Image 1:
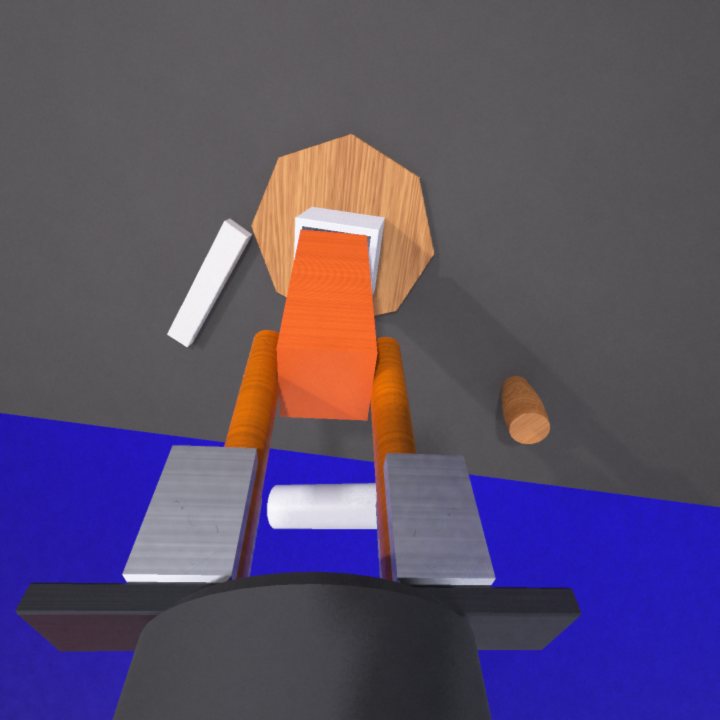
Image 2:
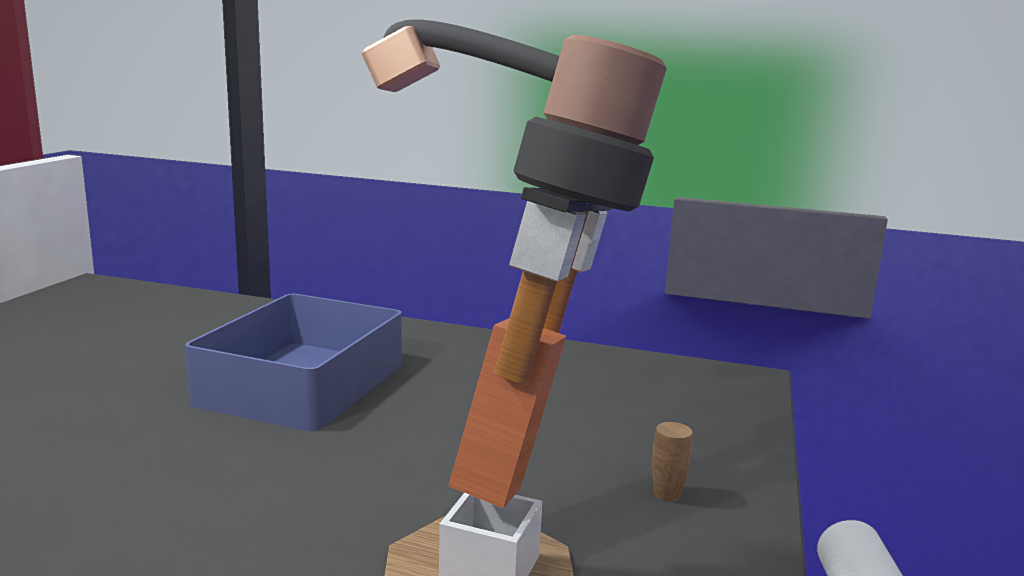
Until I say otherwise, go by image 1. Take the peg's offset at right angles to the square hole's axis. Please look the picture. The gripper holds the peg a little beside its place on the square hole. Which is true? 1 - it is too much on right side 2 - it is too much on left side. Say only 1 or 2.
1

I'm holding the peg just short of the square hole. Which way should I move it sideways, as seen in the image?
Left.

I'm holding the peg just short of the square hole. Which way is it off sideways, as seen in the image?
Right.

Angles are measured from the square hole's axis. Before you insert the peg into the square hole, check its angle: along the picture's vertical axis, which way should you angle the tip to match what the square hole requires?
Down

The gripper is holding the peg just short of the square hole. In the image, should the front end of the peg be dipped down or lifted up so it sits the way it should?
down

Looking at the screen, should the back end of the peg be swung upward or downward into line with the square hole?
upward

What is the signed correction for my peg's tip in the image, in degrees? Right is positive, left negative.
9°

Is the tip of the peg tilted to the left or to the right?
The tip is tilted to the left.

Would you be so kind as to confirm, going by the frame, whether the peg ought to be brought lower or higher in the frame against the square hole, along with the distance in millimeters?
Lower, 5 mm

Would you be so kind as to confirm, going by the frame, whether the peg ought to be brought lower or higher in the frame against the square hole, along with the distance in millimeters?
Lower, 5 mm
